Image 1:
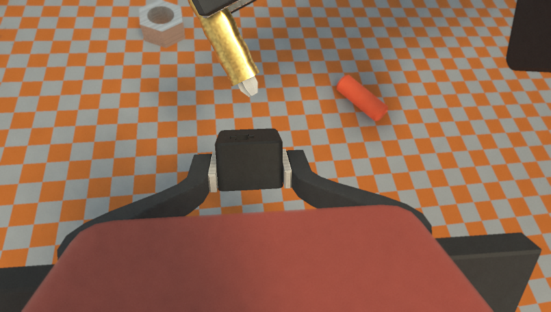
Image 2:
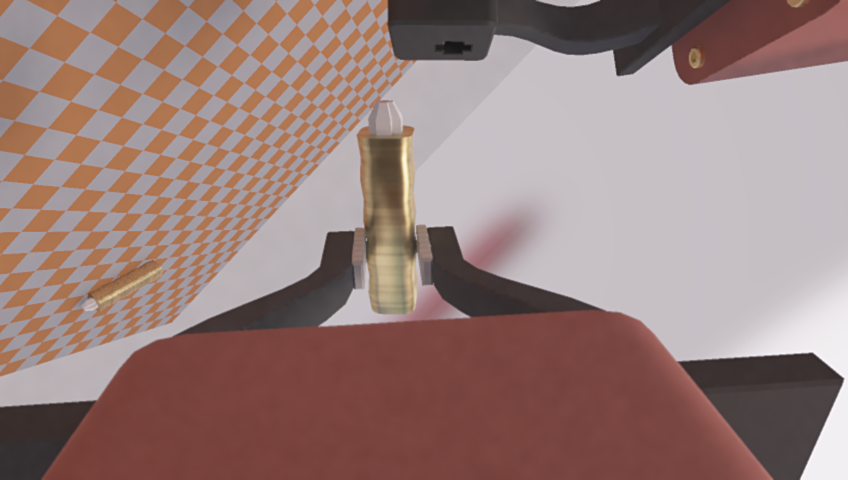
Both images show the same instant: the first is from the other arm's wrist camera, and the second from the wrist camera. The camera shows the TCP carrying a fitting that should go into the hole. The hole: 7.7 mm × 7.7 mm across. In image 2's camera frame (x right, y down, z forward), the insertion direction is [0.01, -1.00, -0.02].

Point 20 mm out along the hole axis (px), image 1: (239, 75)

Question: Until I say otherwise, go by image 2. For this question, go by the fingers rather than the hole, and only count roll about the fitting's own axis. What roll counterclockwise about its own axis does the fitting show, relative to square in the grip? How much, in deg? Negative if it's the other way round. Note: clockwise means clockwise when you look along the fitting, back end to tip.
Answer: +8

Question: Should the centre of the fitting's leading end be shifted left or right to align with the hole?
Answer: Right

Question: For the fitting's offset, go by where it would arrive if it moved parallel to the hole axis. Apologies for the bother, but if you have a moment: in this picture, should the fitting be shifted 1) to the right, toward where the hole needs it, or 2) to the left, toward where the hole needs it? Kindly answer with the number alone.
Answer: 1
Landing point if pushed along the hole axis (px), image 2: (385, 40)
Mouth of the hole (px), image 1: (242, 136)

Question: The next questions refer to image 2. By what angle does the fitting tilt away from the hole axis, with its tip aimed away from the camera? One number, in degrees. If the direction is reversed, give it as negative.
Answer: -25
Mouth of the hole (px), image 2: (453, 48)

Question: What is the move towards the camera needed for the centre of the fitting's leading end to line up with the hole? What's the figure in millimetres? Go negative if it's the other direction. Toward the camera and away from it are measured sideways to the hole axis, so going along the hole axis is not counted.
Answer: -4
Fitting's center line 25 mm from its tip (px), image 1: (220, 28)
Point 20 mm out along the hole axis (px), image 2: (452, 142)

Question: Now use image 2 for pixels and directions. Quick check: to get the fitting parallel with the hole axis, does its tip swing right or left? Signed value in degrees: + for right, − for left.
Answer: +2

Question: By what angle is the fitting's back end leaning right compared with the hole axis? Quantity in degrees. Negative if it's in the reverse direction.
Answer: +2
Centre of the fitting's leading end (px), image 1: (253, 94)
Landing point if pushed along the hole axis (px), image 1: (254, 128)
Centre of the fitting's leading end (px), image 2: (384, 101)

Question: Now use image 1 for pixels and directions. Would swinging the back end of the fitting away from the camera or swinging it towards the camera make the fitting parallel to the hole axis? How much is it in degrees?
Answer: Away, 1°
